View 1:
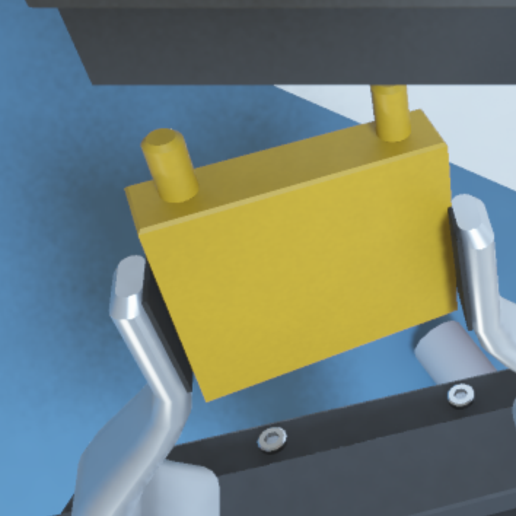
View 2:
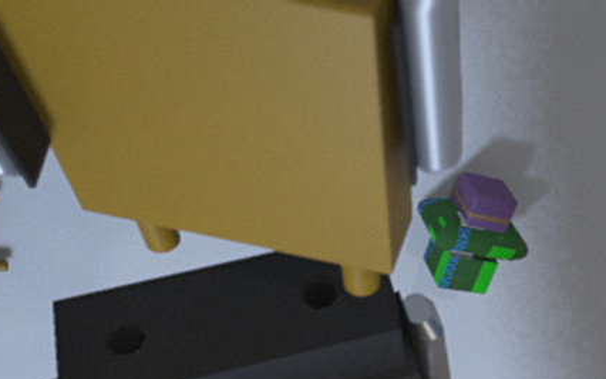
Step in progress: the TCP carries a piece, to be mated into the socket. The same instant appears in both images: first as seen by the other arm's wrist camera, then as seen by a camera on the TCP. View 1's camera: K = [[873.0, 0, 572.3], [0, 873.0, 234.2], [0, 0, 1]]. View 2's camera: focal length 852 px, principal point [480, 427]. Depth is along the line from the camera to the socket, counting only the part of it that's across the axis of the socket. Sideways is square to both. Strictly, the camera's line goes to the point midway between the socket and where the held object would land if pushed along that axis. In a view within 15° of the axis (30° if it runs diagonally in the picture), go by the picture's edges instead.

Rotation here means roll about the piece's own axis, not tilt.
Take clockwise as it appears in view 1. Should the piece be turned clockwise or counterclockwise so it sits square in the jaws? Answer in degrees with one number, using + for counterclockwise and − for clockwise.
-13

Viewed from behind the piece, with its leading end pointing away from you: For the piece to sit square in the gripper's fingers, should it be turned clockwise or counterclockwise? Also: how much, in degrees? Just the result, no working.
13 degrees counterclockwise

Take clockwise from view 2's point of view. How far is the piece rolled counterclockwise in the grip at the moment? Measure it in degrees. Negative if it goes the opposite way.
-13
